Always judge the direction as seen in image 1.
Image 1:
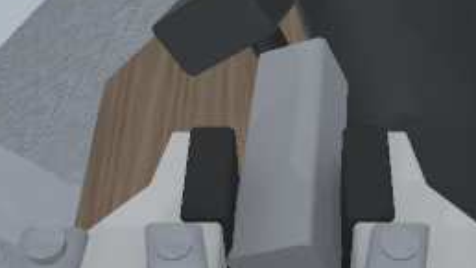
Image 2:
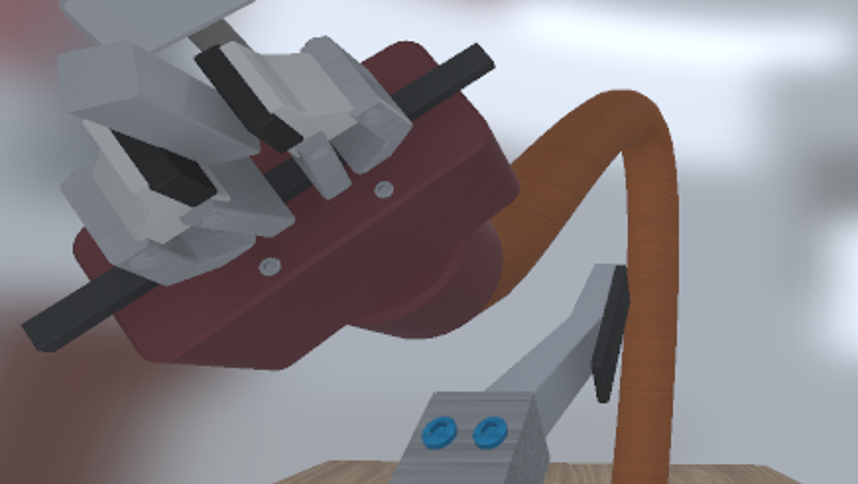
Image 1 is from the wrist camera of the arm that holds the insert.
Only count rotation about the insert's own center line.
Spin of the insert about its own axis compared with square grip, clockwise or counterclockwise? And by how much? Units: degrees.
Counterclockwise, 22 deg
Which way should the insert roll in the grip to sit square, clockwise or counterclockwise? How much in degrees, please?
Clockwise, 22 deg
